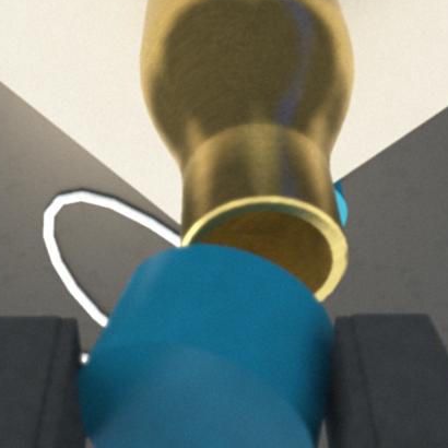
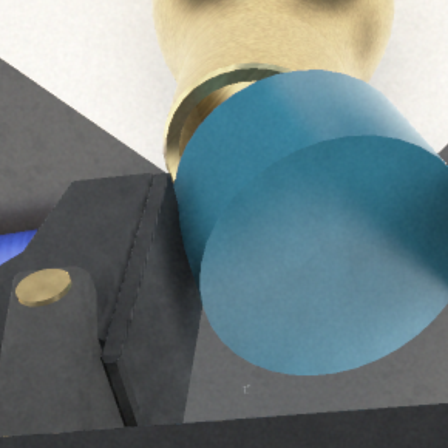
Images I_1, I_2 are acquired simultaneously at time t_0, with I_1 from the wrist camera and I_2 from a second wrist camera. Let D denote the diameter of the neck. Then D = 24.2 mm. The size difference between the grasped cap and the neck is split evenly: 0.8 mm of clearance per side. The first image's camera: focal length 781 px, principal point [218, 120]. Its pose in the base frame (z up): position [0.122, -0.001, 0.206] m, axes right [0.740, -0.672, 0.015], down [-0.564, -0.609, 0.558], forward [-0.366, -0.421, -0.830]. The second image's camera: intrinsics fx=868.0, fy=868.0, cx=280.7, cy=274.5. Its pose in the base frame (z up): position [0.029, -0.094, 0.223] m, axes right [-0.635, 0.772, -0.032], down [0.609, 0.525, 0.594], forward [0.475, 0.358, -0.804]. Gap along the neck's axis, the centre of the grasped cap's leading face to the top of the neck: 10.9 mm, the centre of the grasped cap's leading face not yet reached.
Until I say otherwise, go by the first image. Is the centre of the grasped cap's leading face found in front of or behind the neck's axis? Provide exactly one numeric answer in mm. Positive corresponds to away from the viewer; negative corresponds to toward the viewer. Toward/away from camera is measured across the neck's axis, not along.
1

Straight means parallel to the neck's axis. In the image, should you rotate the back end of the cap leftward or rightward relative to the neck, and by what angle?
Rightward, 16.6°

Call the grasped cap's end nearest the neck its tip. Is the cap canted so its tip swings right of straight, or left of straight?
Right

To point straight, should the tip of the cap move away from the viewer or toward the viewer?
toward

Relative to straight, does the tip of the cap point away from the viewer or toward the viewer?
away

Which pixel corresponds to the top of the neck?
[263, 264]

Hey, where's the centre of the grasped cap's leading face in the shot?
[227, 328]

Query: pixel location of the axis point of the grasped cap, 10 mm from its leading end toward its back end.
[205, 388]

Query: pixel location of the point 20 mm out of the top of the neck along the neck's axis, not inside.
[274, 381]

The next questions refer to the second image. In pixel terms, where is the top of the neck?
[256, 154]

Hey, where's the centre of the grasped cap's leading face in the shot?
[296, 187]

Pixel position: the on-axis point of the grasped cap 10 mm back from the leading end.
[322, 232]

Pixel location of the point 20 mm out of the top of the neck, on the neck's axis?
[246, 242]

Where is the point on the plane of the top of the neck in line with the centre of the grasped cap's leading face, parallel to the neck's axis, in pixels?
[298, 143]

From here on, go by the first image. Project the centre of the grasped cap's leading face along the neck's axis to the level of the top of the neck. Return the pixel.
[225, 269]
